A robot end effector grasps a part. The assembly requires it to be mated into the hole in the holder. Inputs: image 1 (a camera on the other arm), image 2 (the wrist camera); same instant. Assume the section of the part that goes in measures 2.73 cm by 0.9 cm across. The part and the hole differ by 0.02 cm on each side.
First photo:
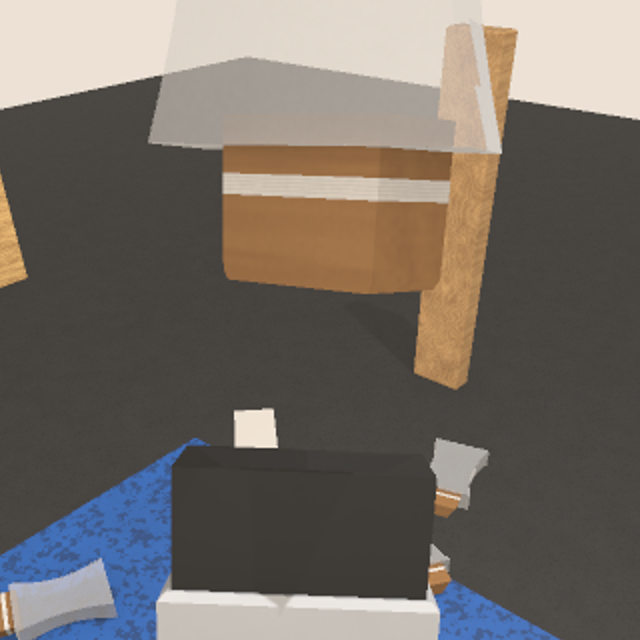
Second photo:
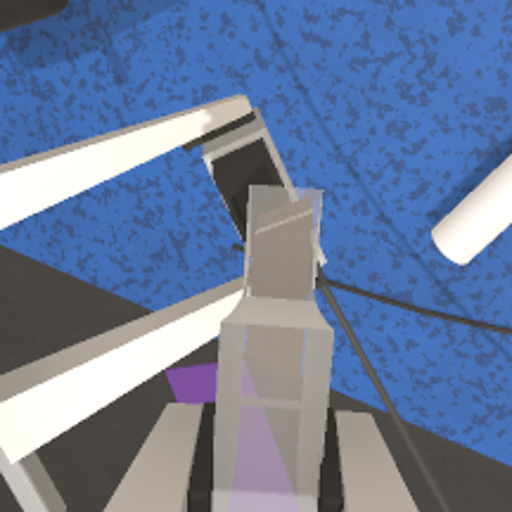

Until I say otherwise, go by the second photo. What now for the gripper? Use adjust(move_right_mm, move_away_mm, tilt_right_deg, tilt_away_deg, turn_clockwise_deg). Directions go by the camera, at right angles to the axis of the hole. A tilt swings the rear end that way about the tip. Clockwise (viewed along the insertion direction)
adjust(-0.1, -0.1, 7, -1, -28)
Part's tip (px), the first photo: (312, 282)
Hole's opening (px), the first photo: (304, 460)
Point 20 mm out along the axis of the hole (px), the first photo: (311, 291)
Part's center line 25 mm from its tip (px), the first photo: (322, 33)
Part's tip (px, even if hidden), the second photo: (280, 265)
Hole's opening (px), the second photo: (271, 231)
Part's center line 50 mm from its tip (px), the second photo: (270, 411)
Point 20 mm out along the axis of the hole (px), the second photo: (279, 262)
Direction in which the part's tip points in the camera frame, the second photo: [0.05, -0.27, 0.96]
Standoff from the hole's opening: 21.0 mm
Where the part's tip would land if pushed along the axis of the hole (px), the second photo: (271, 231)
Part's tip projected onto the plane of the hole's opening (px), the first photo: (305, 460)
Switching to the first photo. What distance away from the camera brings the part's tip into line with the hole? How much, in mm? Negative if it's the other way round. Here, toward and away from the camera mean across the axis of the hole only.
0.0
